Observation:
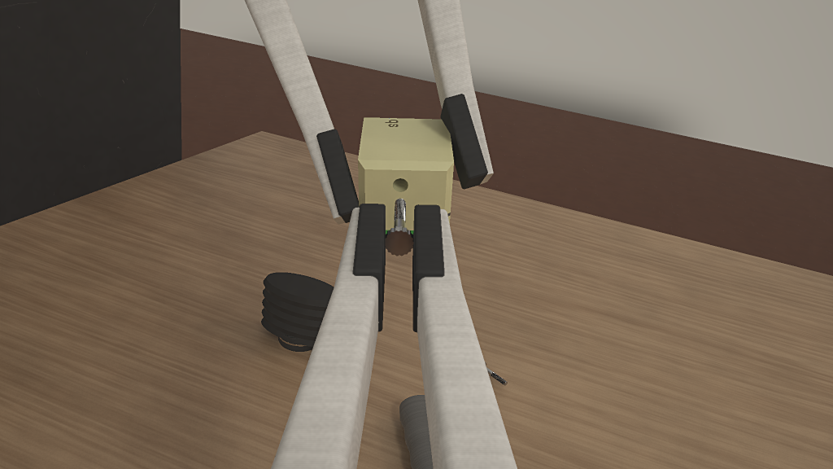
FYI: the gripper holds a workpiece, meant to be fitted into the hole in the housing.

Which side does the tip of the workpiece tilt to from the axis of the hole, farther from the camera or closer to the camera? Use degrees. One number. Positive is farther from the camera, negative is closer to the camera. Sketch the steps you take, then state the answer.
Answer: If it were straight, the workpiece would be seen about 30° from end-on
It's seen about 27° from end-on
Its rear end leans 30 - 27 = 3° closer to the camera, so its tip points farther from the camera
Final answer: 3

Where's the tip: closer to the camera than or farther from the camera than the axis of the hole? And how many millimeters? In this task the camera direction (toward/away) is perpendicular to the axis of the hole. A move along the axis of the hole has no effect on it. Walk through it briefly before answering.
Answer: Tip at (400,203), hole at (400,185)
Gap along the axis ≈ 8.8 mm
Pushed straight in, it lands at (400,187)
Its miss has a component of 2.0 px farther from the camera
Scale that way ≈ 3.12 px/mm
Offset = 2.0 / 3.12 = 0.6 mm
Final answer: 0.6 mm farther

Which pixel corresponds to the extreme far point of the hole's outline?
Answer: (400,192)

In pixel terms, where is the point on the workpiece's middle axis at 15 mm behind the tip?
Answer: (399,229)

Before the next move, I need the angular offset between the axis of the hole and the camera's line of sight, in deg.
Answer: 29

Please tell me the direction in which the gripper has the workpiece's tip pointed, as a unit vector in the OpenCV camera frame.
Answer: [-0.01, -0.49, 0.87]

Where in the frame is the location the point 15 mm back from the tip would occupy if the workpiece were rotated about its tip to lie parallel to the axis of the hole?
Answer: (399,233)
